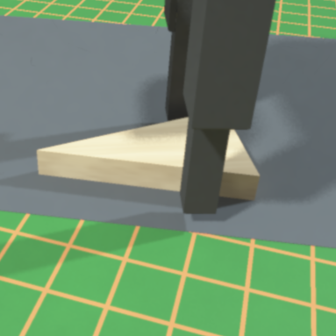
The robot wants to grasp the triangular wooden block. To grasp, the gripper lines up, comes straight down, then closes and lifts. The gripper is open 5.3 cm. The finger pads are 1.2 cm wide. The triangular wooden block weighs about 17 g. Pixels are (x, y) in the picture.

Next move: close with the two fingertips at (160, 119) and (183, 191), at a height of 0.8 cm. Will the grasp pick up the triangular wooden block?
Yes
